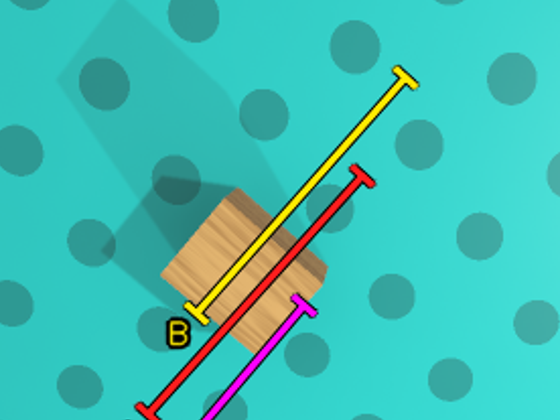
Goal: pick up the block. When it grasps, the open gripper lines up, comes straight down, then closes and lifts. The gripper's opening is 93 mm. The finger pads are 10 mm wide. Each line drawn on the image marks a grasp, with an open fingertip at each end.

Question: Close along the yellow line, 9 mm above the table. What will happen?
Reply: It's held firmly, and lifts cleanly.
